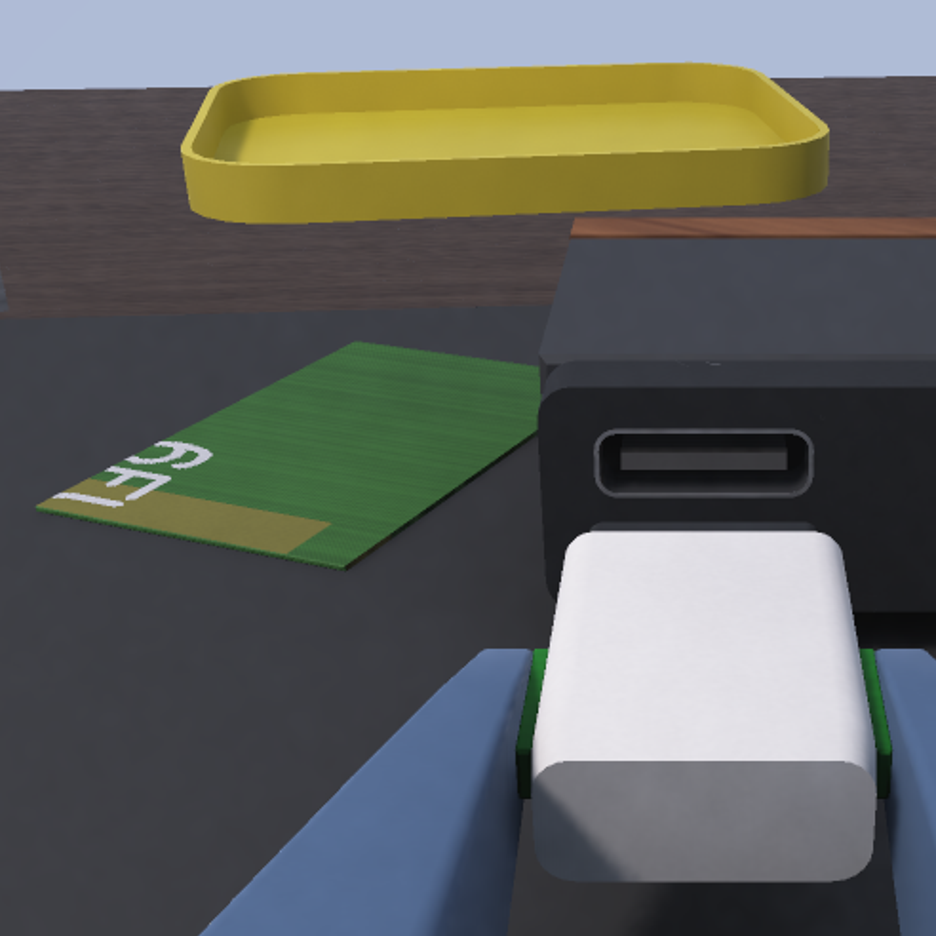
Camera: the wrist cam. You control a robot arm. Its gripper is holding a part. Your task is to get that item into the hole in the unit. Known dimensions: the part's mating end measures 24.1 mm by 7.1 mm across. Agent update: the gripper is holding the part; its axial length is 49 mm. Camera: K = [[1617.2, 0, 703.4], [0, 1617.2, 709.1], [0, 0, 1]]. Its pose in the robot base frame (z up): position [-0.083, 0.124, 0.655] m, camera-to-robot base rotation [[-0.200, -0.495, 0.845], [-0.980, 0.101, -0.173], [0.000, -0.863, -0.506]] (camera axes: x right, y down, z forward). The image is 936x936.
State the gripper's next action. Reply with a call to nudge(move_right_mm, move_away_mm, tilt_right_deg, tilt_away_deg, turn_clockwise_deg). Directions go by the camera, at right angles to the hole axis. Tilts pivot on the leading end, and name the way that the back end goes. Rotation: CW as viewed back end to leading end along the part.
nudge(0.0, 0.0, 0, 0, 0)
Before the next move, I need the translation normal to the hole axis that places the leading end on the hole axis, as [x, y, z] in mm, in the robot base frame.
[0.0, 0.0, 0.0]
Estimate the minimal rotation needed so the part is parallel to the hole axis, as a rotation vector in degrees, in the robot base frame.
[0, 0, 0]
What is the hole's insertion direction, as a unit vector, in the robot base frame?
[0.98, -0.20, 0.00]
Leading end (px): [703, 552]
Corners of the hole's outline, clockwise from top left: [598, 433], [809, 433], [807, 493], [600, 493]
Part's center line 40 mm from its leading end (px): [703, 759]
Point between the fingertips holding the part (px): [703, 670]
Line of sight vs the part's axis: 25°
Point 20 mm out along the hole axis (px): [703, 534]
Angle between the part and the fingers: 0°
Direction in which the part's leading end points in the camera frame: [0.00, -0.51, 0.86]
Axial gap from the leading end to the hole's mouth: 24.5 mm
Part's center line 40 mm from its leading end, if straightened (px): [703, 759]
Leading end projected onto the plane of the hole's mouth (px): [703, 463]
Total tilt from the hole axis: 0°
